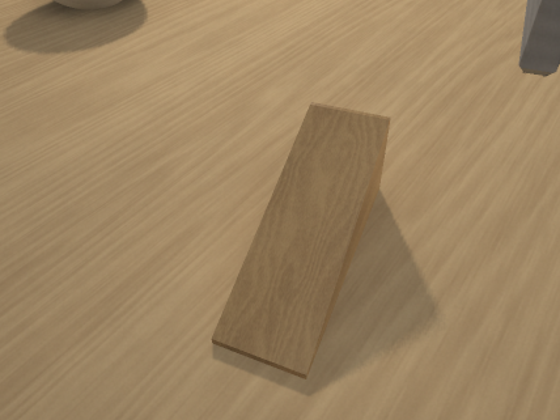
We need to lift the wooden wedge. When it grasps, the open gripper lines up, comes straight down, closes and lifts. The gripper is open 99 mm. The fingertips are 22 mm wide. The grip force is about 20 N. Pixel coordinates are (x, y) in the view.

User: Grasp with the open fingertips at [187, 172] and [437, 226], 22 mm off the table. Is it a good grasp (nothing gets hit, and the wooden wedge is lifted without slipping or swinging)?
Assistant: Yes.
